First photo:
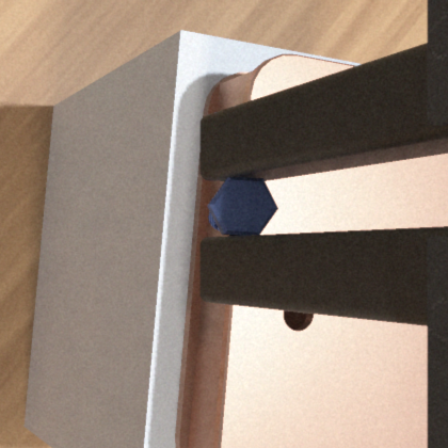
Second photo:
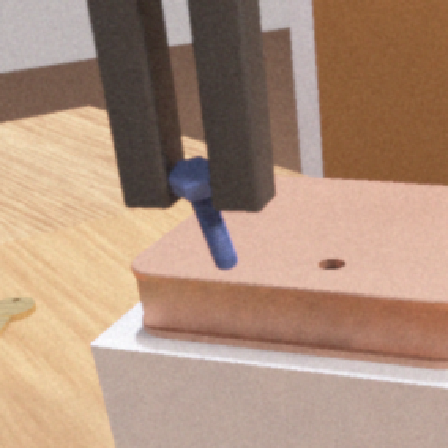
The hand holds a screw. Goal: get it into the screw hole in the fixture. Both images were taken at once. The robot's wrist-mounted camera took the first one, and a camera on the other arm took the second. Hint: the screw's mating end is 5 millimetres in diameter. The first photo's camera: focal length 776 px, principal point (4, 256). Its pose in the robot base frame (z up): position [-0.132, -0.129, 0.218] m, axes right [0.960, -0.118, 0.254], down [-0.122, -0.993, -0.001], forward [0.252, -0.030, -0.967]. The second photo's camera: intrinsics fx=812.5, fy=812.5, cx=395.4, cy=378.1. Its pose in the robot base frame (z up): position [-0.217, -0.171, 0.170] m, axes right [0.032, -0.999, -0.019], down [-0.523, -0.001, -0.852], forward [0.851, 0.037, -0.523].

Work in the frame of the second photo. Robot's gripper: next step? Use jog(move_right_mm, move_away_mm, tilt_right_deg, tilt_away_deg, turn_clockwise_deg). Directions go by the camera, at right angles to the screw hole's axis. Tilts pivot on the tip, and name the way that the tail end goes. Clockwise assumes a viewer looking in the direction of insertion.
jog(22.2, 13.9, 8, 23, 0)
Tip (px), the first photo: (223, 216)
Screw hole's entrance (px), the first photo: (298, 313)
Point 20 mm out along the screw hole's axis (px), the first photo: (377, 322)
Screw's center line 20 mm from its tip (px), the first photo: (240, 208)
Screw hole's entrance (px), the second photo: (331, 264)
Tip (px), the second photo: (226, 262)
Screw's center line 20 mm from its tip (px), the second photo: (198, 187)
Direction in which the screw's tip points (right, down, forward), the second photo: [0.09, 0.57, 0.82]
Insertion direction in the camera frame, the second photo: [0.02, 0.85, 0.52]
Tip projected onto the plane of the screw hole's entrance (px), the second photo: (231, 298)
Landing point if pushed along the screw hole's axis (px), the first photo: (198, 219)

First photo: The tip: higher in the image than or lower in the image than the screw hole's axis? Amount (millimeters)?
Higher, 16.3 mm

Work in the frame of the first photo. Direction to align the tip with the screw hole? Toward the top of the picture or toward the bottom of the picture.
Down
